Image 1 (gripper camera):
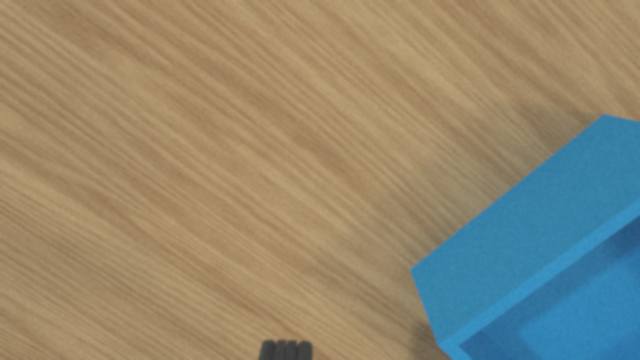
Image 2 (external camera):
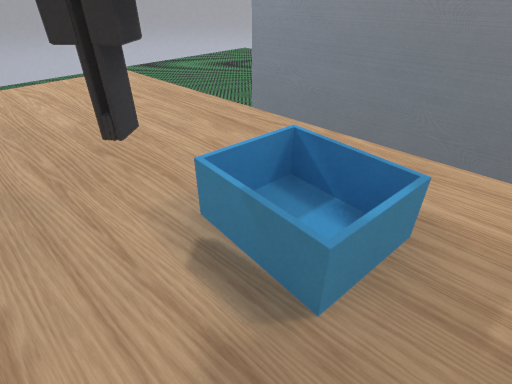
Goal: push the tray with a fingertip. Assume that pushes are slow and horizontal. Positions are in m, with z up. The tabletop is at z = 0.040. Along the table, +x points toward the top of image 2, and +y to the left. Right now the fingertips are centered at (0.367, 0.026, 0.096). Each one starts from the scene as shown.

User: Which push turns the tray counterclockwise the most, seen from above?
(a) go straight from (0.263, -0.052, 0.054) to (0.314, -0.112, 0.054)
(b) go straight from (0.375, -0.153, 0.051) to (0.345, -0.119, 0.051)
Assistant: (a)

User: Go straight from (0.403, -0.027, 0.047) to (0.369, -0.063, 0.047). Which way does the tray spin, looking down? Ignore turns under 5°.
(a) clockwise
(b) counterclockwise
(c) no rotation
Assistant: c

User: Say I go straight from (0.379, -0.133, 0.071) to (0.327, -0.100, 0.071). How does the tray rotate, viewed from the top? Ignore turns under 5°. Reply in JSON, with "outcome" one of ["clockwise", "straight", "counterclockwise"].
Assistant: {"outcome": "clockwise"}
